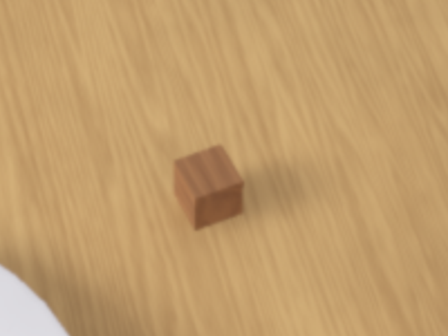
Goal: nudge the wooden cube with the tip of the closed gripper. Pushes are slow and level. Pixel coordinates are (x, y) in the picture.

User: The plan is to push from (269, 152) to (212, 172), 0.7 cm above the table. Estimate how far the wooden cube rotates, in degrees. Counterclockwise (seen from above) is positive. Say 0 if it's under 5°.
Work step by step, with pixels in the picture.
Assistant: In the picture, it goes mostly left.
The center of mass is at (208, 187). Projected to the push's height, it's at (208, 193).
The push's line passes above the center of mass.
Pushing left, above the center of mass, turns it counterclockwise.
Answer: 37
